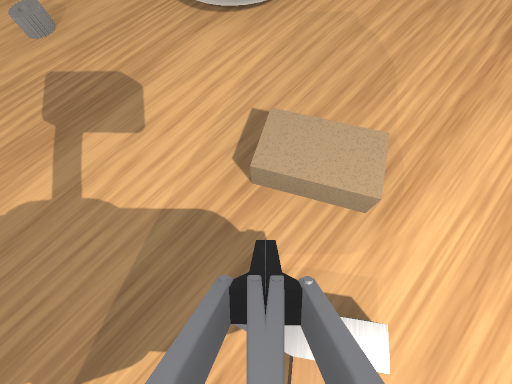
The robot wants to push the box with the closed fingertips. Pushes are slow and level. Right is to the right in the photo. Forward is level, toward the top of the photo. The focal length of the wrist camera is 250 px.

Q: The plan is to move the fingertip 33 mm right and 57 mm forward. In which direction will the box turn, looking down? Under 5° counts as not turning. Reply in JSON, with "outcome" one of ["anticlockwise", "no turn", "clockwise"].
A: {"outcome": "no turn"}

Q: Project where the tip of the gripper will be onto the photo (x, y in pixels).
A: (307, 178)

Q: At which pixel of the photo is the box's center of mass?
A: (317, 159)

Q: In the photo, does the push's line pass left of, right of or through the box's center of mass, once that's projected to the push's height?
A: Through it

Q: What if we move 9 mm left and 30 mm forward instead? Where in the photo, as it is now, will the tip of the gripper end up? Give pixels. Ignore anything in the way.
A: (252, 212)
